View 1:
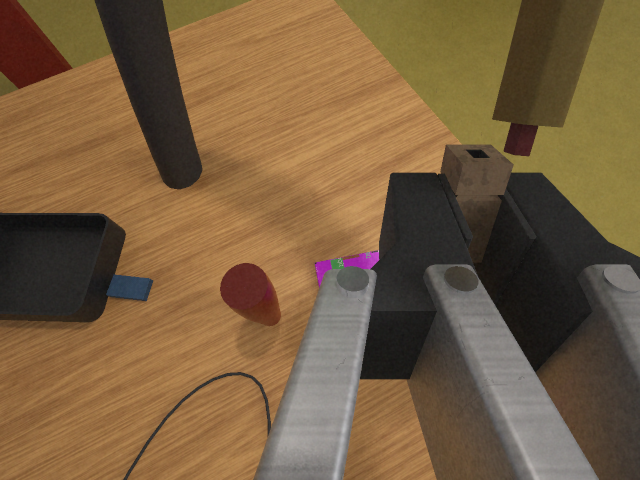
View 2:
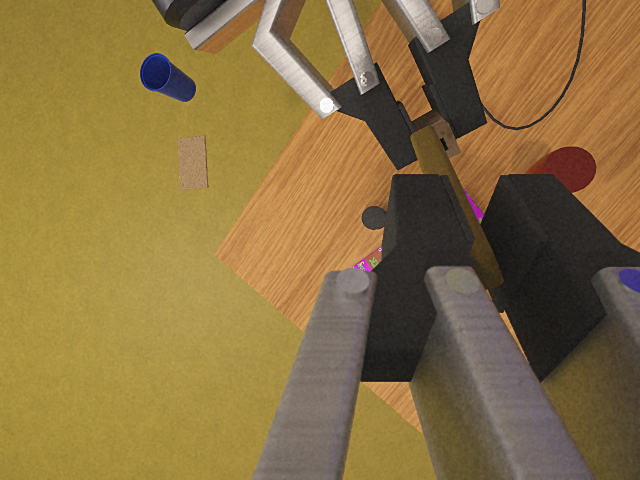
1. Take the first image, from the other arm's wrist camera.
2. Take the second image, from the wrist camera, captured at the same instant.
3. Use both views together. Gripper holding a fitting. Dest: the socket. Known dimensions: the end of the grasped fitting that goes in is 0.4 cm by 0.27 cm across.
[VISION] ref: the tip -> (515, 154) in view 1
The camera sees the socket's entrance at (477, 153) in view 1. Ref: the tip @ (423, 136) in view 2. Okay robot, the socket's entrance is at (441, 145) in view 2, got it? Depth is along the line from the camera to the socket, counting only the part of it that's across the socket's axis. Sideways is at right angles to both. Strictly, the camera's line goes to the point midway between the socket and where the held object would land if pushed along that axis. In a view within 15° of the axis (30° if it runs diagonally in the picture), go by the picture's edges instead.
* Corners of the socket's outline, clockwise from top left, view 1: (466, 149), (481, 149), (489, 157), (474, 157)
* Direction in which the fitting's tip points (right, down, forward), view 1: [-0.08, 0.92, 0.38]
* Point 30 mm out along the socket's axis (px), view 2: (469, 181)
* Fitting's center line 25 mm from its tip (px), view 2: (442, 182)
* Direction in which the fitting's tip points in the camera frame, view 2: [0.01, -0.70, 0.72]
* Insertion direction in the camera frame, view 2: [0.06, -0.52, 0.85]
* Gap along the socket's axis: 2 mm
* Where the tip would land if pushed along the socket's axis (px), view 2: (422, 134)
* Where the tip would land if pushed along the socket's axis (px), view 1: (511, 167)
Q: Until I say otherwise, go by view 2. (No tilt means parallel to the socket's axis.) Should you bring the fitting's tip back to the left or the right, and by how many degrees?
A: The right, 3°
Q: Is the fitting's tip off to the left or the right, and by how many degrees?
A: The left, 3°
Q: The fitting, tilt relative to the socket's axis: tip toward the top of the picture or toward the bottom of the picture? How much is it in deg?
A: 13 degrees up
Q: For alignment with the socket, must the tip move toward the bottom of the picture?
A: Yes
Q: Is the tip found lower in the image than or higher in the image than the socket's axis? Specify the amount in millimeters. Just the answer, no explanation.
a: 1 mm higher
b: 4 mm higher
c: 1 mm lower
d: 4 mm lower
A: b
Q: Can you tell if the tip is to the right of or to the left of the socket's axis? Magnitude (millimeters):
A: 7 mm left
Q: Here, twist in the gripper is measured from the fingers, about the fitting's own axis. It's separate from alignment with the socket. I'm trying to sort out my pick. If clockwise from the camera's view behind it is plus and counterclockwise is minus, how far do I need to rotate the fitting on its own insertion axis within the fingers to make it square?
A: 31°
